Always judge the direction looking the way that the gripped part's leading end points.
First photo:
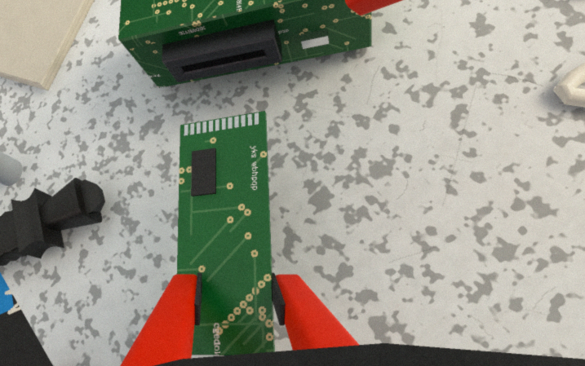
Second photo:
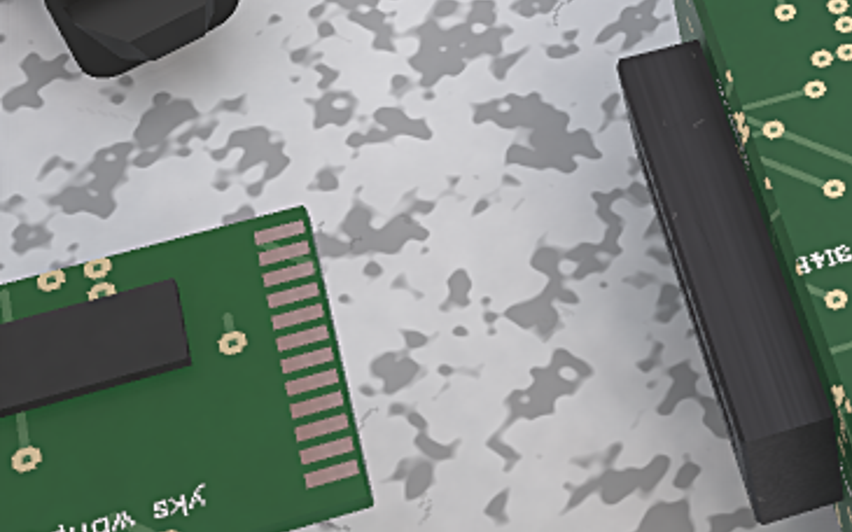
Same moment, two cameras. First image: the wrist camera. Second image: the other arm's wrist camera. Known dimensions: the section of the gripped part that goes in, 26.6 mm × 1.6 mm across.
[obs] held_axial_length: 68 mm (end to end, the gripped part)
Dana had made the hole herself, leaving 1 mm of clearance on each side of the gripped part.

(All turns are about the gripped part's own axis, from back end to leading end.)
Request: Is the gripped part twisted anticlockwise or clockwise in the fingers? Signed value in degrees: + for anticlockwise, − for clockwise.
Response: 19
